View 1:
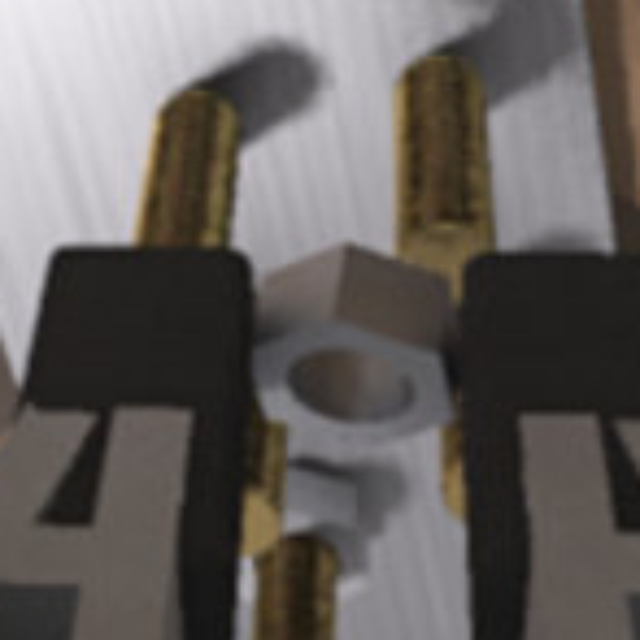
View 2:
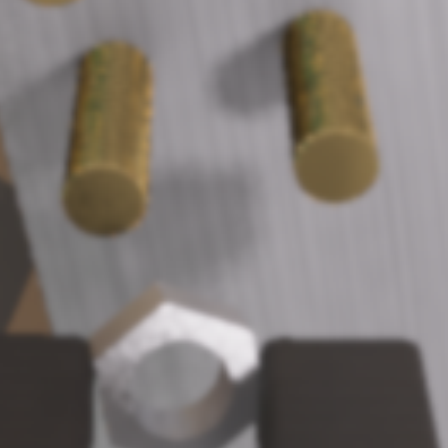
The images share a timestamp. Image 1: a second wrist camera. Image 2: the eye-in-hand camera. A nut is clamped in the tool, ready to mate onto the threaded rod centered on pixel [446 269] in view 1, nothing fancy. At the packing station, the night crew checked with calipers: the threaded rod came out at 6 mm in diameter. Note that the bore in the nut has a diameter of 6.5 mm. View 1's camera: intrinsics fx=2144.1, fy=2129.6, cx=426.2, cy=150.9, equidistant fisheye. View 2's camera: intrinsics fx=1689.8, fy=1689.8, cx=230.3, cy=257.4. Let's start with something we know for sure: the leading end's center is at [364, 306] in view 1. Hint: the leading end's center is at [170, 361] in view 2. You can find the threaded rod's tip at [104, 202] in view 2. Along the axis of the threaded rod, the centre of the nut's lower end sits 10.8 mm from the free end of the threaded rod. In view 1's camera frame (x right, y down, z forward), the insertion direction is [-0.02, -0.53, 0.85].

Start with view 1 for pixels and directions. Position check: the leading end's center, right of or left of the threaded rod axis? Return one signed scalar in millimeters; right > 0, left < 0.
-4.4
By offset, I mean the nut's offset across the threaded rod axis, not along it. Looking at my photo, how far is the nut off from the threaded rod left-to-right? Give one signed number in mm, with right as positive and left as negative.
-4.4 mm
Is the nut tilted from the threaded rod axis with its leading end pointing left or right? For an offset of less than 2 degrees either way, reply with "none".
Right
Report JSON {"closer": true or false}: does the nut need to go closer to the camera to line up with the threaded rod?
{"closer": false}
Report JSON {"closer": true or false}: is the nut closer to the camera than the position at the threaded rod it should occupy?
{"closer": true}
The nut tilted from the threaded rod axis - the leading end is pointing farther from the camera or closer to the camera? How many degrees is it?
Closer, 16 degrees
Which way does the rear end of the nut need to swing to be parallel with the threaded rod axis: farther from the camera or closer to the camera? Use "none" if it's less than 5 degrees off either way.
Closer
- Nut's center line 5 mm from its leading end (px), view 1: [350, 385]
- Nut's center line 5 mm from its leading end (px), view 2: [180, 388]
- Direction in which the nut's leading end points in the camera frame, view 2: [-0.16, -0.27, 0.95]
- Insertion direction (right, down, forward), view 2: [-0.02, -0.53, 0.85]
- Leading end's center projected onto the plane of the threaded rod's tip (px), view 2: [172, 270]
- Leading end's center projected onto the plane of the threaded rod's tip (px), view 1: [365, 189]
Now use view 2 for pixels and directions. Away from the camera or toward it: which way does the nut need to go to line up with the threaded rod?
toward
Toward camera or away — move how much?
5.1 mm toward the camera.
